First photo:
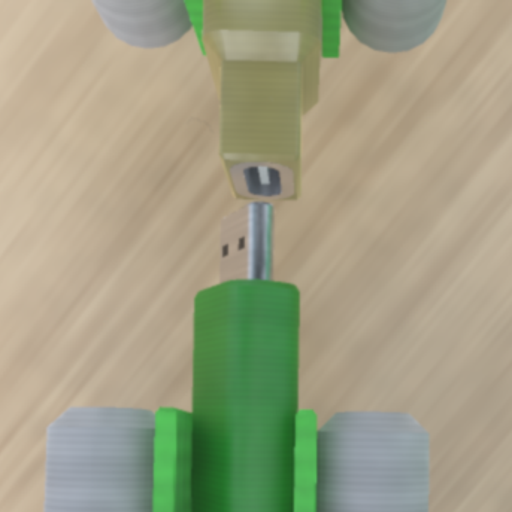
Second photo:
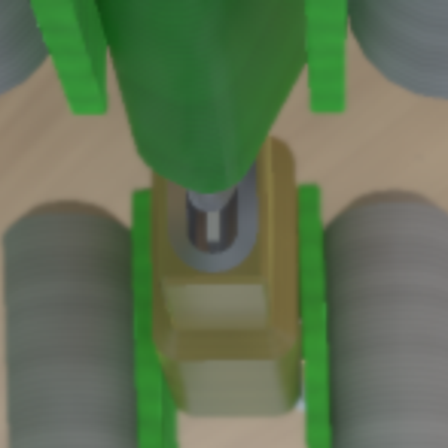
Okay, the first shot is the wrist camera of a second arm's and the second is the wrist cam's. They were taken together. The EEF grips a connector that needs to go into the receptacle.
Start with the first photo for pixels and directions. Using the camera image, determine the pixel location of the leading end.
(247, 211)

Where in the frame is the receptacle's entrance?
(263, 181)

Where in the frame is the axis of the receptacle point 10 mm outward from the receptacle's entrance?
(261, 293)

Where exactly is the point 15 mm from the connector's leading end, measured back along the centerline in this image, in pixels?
(243, 378)

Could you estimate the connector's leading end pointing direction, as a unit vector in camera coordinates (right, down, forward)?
[0.02, -1.00, 0.01]

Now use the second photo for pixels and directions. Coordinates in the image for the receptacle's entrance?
(212, 182)

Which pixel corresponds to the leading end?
(233, 151)

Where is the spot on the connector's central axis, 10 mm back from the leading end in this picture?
(220, 62)

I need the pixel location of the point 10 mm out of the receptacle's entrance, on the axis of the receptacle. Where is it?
(197, 99)

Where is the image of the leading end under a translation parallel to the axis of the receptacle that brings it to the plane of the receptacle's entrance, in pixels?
(236, 171)

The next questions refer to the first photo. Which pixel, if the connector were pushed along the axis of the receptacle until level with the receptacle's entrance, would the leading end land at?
(247, 183)

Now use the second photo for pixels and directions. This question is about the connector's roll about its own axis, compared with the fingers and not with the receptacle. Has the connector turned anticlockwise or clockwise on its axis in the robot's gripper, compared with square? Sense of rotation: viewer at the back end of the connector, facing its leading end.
clockwise

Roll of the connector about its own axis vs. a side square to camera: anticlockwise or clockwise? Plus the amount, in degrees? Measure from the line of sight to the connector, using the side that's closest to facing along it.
clockwise, 36°

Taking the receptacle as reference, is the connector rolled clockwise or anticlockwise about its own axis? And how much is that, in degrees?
clockwise, 28°

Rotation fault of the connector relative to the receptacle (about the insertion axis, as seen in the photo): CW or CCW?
CW

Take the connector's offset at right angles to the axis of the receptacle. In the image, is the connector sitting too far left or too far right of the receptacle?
Right

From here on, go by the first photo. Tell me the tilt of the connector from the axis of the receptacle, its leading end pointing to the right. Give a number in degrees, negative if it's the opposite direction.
0

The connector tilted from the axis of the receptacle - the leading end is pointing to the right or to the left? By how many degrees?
0°
